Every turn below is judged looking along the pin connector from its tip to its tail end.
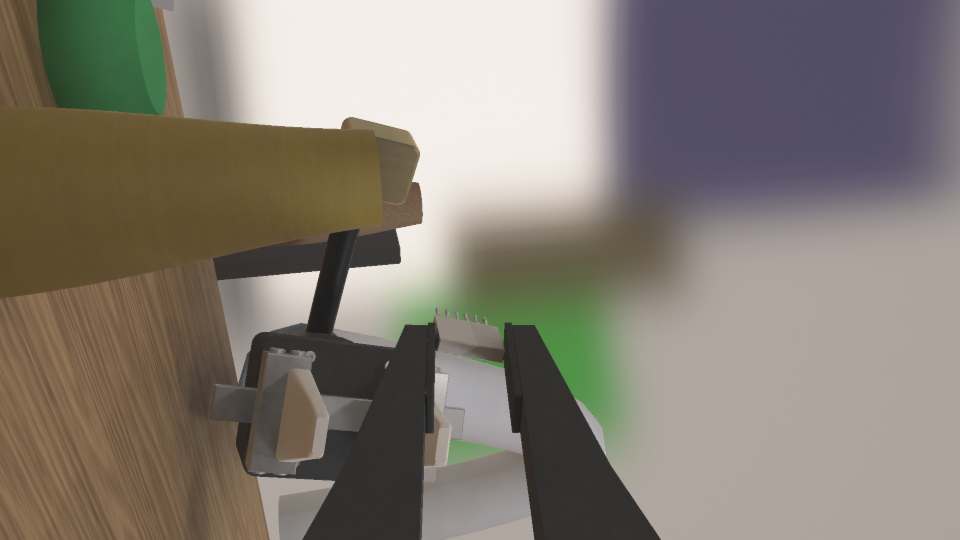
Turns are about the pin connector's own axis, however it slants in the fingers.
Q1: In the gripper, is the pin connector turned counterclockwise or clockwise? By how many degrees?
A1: counterclockwise, 15°
